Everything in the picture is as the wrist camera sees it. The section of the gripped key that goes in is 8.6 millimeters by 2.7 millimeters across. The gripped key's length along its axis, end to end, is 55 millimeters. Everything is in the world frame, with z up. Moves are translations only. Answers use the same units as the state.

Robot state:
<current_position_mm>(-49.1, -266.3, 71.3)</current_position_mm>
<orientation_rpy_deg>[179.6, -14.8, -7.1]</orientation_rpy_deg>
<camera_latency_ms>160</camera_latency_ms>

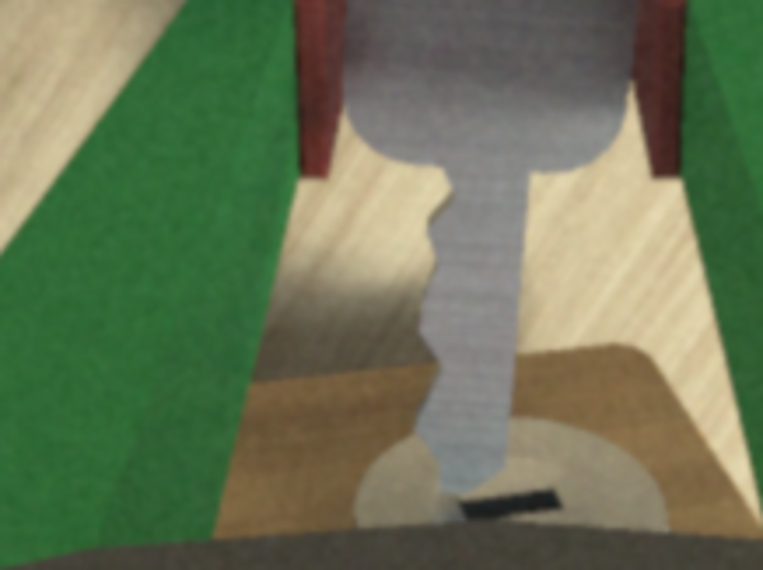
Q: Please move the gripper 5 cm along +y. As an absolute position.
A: (-49.1, -216.3, 71.3)

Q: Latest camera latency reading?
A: 160 ms
